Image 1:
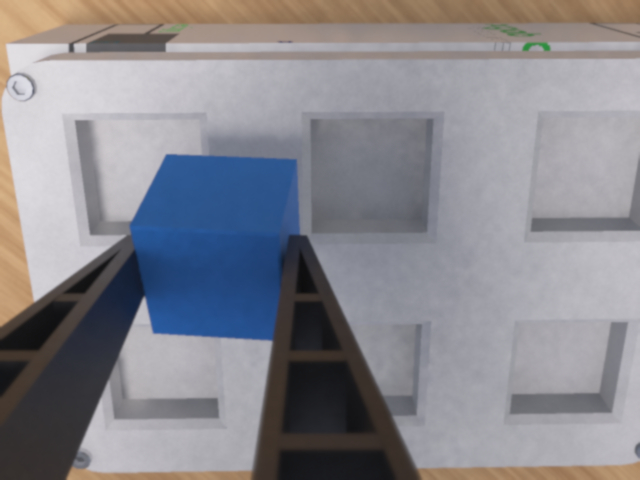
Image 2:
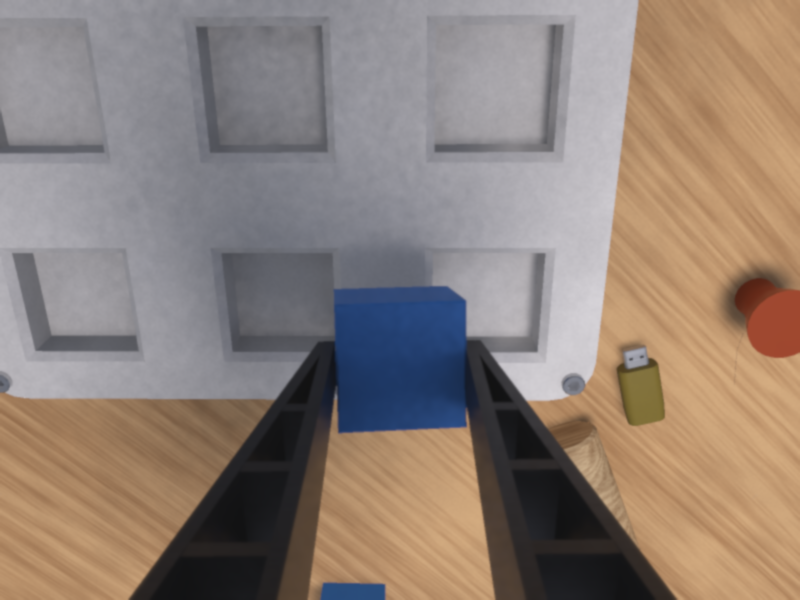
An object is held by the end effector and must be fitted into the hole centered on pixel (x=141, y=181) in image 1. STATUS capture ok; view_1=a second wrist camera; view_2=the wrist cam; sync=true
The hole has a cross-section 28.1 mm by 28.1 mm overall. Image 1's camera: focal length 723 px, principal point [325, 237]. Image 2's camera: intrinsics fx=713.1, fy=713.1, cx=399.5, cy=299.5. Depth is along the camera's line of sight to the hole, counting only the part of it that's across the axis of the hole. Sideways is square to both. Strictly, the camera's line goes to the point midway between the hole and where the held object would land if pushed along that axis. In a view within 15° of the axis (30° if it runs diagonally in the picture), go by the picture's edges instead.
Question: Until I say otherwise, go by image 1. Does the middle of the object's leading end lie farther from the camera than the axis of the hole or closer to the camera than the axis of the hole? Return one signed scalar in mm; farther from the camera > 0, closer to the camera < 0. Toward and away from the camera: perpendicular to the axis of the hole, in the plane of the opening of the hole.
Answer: -11
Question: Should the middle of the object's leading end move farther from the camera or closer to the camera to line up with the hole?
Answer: farther
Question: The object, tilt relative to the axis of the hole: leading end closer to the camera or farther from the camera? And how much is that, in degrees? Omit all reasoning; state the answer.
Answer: 17° closer
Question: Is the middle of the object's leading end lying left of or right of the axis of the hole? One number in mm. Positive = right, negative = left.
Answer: 21
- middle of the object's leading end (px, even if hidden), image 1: [237, 209]
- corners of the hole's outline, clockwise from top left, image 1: [71, 122], [198, 121], [205, 237], [87, 238]
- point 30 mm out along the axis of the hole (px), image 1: [107, 229]
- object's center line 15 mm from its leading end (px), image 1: [222, 254]
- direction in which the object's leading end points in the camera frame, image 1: [0.09, -0.61, 0.79]
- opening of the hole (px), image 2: [487, 307]
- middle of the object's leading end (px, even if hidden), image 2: [391, 342]
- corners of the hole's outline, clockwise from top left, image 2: [433, 255], [547, 255], [538, 356], [431, 355]
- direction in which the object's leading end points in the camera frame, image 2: [-0.09, -0.14, 0.99]
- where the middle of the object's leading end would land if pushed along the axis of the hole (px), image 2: [393, 307]
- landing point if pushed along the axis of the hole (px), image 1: [244, 180]
